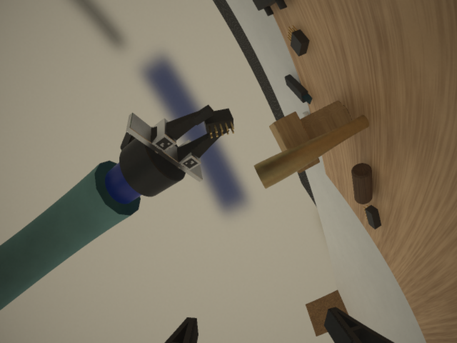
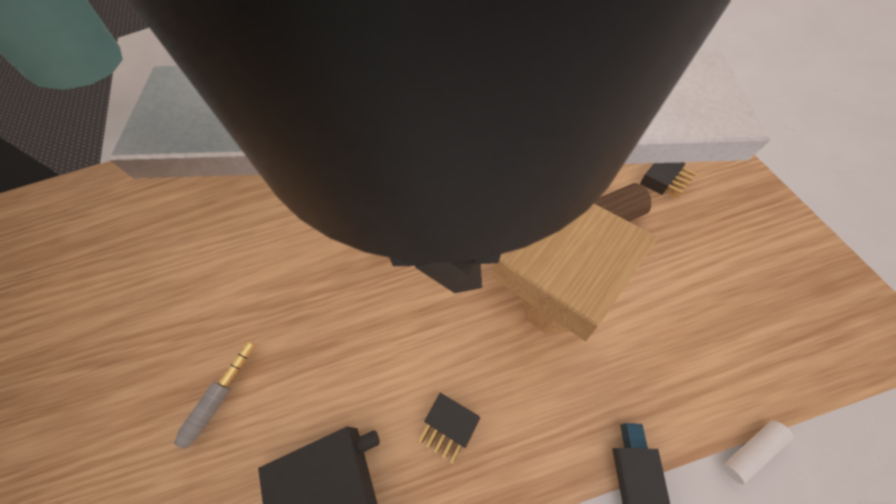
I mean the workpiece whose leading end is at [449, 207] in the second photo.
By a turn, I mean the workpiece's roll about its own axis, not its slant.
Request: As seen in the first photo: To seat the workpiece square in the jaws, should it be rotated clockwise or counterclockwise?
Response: Counterclockwise

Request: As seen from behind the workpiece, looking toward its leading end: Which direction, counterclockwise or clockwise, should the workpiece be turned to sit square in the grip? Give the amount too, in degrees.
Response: 28° clockwise
